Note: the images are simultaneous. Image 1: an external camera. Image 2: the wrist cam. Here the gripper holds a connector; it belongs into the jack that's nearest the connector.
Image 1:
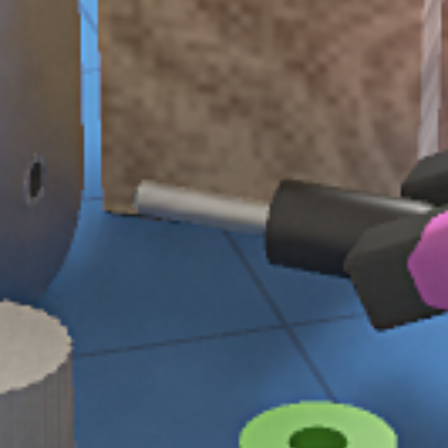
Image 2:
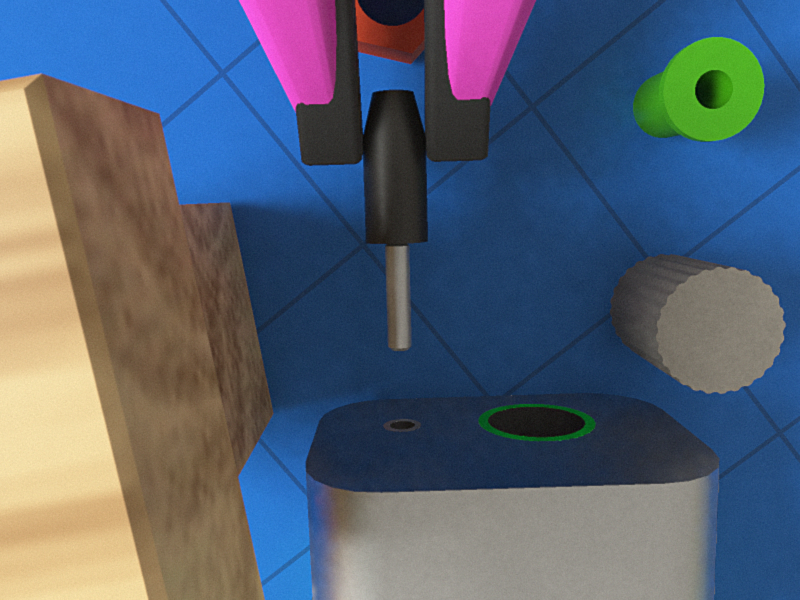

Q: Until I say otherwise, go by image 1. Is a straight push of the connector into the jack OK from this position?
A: Yes. It's lined up and straight, so guide it straight in.
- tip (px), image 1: (137, 196)
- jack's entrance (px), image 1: (35, 179)
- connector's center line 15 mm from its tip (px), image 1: (256, 217)
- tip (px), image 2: (399, 349)
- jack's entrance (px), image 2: (402, 425)
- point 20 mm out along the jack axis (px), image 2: (398, 310)
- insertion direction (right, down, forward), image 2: [0.03, 0.99, 0.15]
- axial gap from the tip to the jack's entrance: 13.3 mm
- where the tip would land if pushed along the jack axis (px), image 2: (402, 425)
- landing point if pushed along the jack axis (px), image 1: (34, 179)

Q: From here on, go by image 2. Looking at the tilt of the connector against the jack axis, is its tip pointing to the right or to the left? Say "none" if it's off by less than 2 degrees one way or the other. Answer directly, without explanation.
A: none
